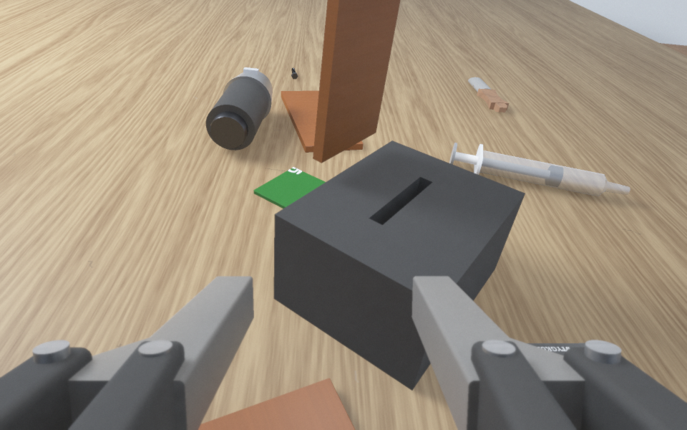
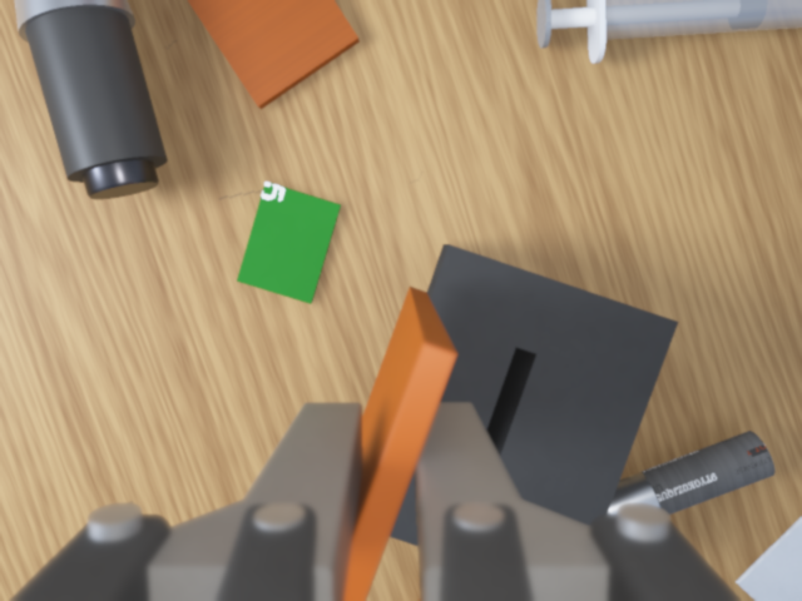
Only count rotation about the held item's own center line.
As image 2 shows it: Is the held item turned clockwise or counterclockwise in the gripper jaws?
Clockwise
